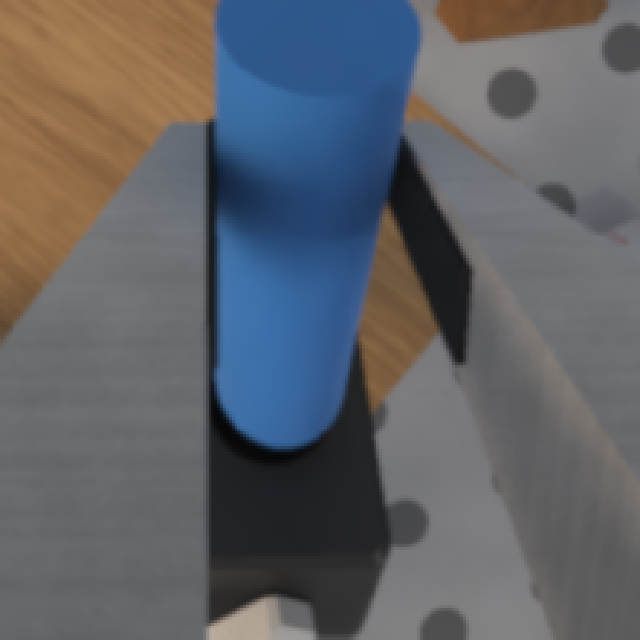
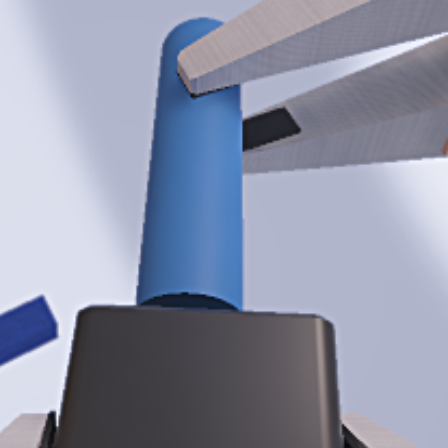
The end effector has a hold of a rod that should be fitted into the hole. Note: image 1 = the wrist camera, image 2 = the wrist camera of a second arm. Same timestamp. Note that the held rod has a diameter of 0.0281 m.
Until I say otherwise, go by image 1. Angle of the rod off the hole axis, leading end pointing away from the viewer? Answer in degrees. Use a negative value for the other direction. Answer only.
-1

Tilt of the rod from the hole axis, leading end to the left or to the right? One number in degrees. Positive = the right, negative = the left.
-2

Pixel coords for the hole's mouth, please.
(269, 387)

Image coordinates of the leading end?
(279, 376)

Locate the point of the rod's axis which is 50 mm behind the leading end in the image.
(292, 249)

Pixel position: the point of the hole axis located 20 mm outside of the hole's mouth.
(270, 346)

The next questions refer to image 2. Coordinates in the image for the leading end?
(188, 320)

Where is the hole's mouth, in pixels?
(181, 346)

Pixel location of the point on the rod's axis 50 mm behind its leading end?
(195, 173)

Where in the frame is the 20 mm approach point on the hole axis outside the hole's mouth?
(186, 276)

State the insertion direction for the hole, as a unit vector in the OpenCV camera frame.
[-0.12, 0.87, -0.48]

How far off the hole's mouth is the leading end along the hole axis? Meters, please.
0.0081 m

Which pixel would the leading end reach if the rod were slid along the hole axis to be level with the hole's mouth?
(186, 349)

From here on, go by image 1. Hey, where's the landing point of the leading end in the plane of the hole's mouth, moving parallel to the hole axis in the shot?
(278, 391)

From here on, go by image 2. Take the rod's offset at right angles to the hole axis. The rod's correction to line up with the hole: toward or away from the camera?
Toward
